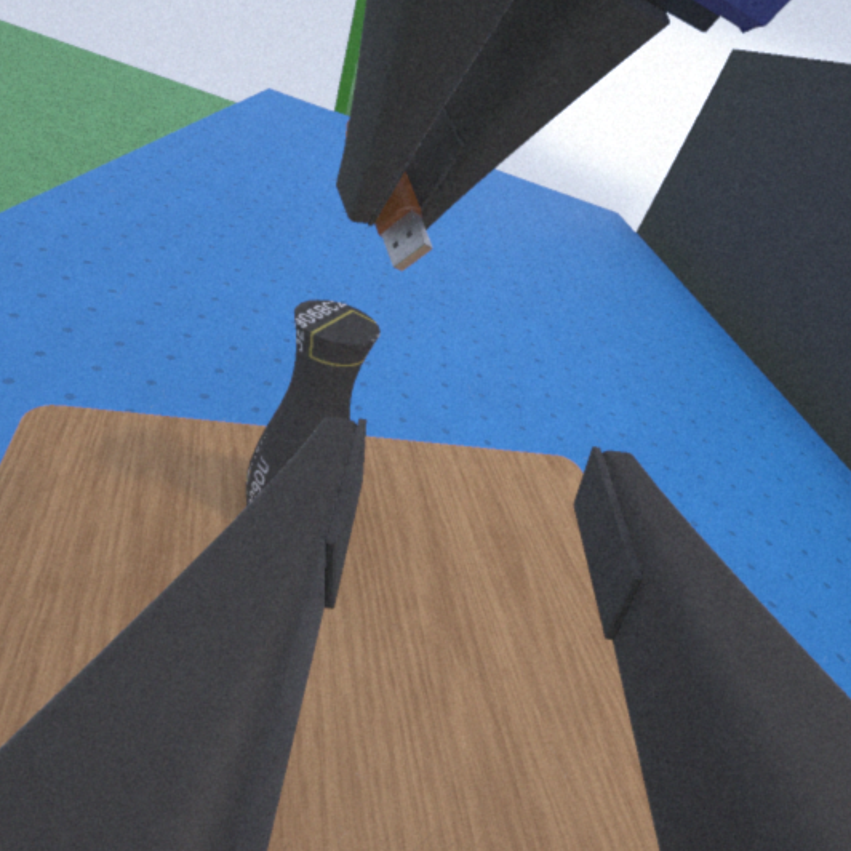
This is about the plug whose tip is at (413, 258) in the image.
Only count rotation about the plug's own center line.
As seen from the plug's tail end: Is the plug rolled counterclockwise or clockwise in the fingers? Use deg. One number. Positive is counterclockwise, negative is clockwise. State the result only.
23
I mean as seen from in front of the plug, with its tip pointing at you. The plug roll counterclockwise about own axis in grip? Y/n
no
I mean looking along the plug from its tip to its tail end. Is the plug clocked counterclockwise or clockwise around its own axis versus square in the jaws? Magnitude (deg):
clockwise, 23°
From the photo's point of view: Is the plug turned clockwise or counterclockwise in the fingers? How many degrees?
clockwise, 23°
